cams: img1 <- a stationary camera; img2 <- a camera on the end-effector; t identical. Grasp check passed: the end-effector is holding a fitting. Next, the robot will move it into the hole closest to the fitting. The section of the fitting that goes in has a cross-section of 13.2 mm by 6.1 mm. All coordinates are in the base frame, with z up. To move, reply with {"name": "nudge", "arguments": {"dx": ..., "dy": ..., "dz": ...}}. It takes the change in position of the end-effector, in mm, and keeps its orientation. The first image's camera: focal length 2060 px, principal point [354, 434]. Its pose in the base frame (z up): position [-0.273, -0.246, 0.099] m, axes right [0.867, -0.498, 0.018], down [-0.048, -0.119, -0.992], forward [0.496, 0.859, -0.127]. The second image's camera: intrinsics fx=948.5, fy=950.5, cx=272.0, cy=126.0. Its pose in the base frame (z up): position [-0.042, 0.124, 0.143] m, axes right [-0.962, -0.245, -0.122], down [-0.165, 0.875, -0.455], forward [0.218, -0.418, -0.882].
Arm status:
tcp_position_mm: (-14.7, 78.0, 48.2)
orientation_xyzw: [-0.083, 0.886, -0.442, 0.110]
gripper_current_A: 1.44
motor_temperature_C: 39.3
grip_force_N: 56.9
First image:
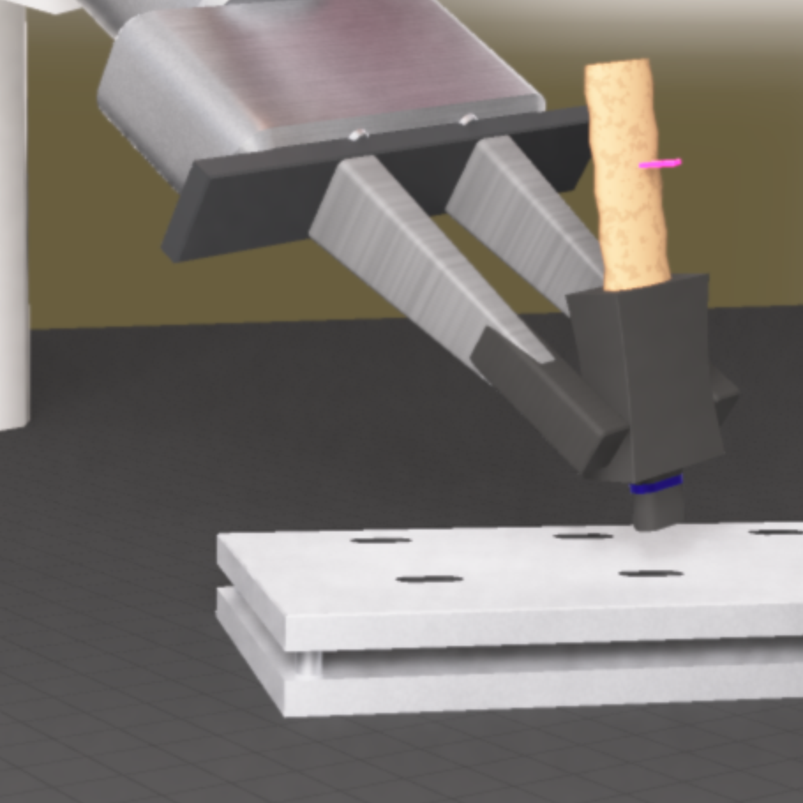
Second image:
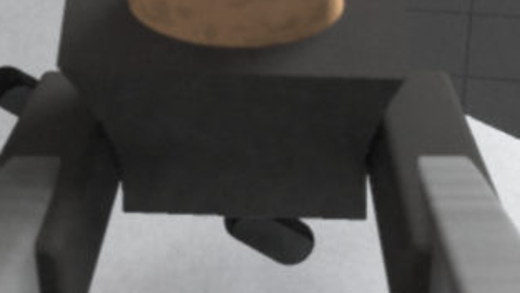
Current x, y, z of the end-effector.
(-14.7, 78.0, 48.2)
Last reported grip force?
56.9 N
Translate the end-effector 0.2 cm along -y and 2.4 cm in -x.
{"name": "nudge", "arguments": {"dx": -24.0, "dy": -2.0, "dz": 0.0}}
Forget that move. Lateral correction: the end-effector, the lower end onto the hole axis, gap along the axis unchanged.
{"name": "nudge", "arguments": {"dx": -1.5, "dy": 0.6, "dz": 0.0}}
